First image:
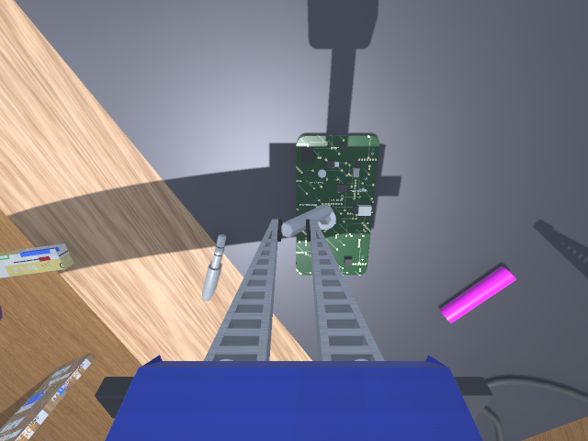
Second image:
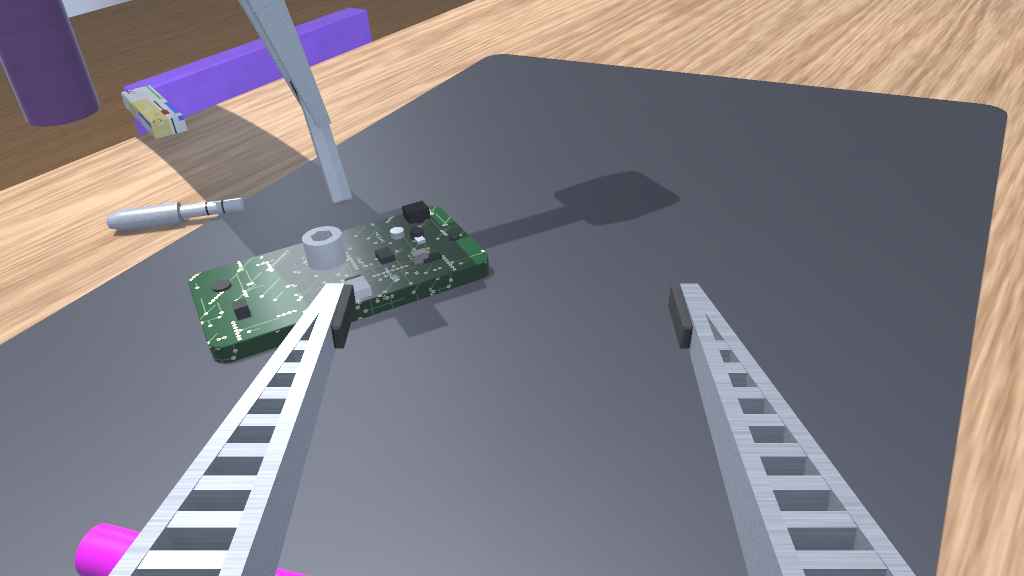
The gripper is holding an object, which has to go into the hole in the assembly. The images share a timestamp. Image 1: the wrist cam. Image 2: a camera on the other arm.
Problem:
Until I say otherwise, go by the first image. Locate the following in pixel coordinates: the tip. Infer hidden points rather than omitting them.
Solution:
[326, 210]
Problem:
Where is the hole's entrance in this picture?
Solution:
[325, 219]
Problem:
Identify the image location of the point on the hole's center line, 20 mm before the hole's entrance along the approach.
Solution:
[328, 230]
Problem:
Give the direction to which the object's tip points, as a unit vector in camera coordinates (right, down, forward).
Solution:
[0.56, -0.26, 0.78]
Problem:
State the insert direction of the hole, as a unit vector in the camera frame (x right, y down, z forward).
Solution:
[0.00, -0.35, 0.94]
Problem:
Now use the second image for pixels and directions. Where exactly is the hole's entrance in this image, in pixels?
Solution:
[321, 235]
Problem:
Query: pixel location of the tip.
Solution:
[342, 202]
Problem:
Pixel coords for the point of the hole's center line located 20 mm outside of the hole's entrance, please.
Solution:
[311, 191]
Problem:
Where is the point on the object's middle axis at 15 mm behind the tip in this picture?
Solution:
[331, 166]
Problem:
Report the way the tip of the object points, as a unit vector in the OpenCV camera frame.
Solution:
[0.30, 0.96, 0.02]
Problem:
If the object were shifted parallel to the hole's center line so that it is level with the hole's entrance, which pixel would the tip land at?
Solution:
[347, 227]
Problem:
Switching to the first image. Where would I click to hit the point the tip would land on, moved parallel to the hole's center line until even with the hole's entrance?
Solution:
[325, 205]
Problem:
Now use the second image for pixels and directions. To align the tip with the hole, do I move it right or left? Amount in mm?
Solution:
10.9 mm left
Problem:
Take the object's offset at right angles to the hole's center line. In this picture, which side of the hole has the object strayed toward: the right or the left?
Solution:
It has strayed toward the right.
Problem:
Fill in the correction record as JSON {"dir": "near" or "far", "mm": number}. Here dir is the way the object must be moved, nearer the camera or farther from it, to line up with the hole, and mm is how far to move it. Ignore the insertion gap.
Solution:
{"dir": "near", "mm": 2.5}
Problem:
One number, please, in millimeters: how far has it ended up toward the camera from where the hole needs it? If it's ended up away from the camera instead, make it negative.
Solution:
-2.5 mm
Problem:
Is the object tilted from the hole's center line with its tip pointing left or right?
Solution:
right
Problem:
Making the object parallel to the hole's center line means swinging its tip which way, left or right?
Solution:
left
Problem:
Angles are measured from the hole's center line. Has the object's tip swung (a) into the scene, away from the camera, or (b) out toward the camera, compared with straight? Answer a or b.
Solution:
b
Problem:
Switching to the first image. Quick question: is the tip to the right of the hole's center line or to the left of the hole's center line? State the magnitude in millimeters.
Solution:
3.3 mm right
